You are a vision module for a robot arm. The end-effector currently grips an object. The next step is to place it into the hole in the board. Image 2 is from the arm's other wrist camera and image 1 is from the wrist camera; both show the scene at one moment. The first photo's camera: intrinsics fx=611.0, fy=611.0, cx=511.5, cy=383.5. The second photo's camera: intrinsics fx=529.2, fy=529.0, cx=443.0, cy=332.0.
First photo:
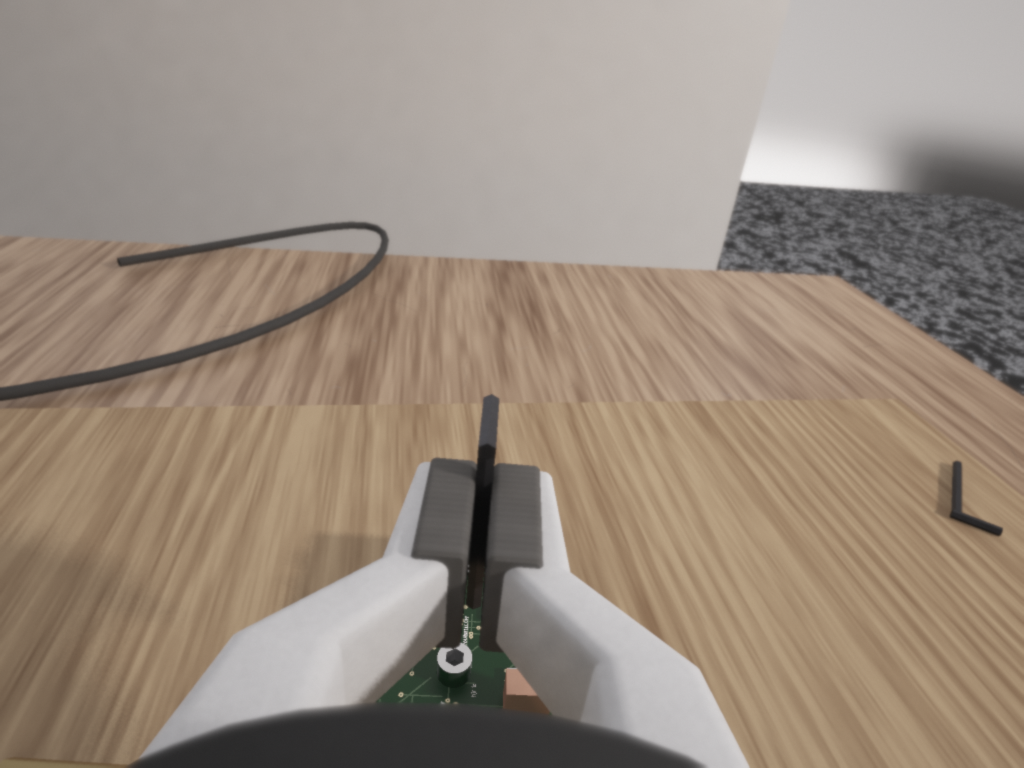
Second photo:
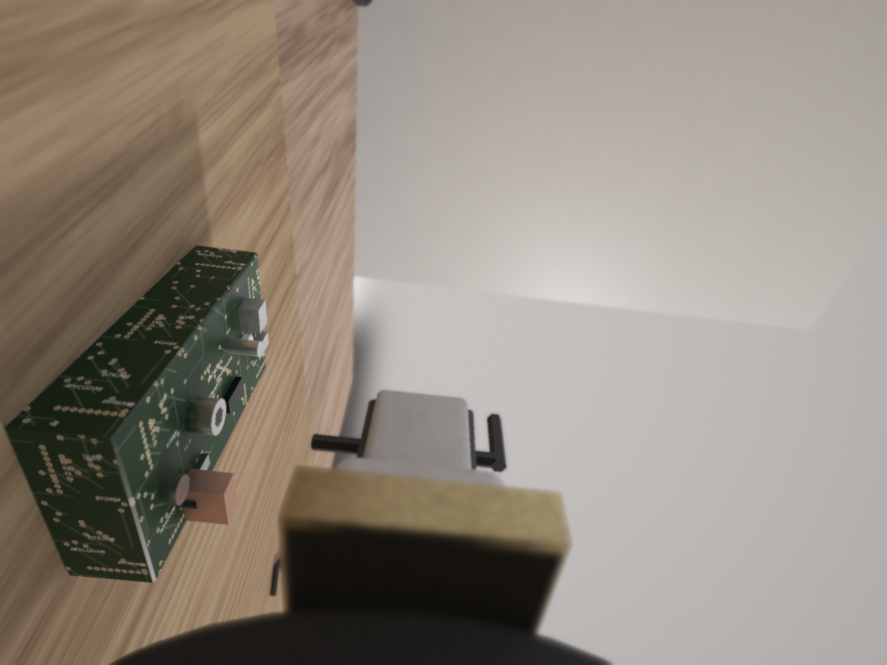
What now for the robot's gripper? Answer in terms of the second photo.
Move the object 2.9 mm toward the top of the picture and 1.1 mm nearer to the camera. Then slide it straight in.
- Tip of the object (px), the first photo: (473, 603)
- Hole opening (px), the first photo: (454, 657)
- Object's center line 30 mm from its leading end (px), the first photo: (484, 481)
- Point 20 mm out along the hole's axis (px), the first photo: (459, 591)
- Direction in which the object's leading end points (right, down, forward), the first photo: [-0.09, 0.86, 0.51]
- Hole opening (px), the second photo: (219, 416)
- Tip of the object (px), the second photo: (312, 441)
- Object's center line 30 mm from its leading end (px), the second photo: (462, 457)
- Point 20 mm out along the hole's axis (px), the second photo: (321, 427)
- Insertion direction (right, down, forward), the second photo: [-0.99, -0.11, -0.05]
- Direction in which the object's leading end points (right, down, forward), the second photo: [-0.99, -0.11, -0.05]
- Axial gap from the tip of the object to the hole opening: 18.5 mm
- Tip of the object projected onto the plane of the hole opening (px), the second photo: (218, 432)
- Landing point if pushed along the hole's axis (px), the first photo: (468, 663)

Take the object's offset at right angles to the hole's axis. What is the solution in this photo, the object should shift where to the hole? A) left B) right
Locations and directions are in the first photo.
A

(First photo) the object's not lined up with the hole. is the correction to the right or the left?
to the left

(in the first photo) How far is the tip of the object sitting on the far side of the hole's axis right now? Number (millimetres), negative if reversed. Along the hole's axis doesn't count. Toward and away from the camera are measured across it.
-1.2

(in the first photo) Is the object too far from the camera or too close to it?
Too close to the camera, by 1.2 mm.
